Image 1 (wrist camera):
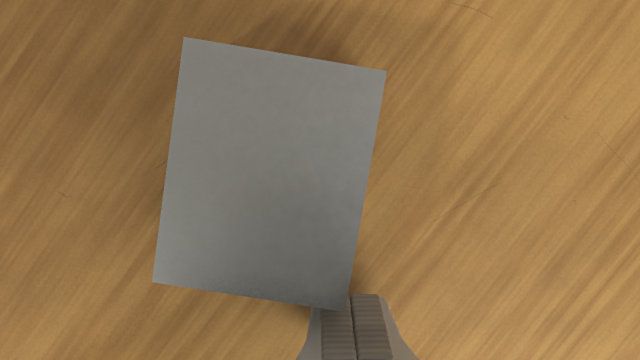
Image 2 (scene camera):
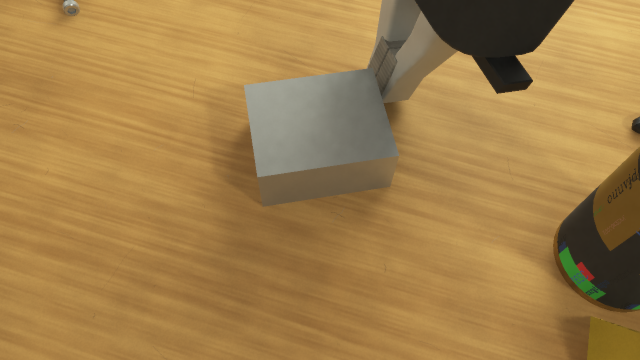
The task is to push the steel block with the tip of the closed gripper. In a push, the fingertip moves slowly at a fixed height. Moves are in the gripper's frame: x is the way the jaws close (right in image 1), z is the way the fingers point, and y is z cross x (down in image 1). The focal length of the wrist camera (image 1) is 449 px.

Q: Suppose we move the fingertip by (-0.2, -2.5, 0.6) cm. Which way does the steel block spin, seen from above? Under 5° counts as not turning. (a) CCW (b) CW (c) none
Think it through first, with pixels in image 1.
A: The push goes from (349, 321) to (343, 246).
In image 1, it goes mostly up.
The center of mass is at (272, 173).
The push's line passes right of the center of mass.
Pushing up, right of the center of mass, turns it counterclockwise.
Answer: a
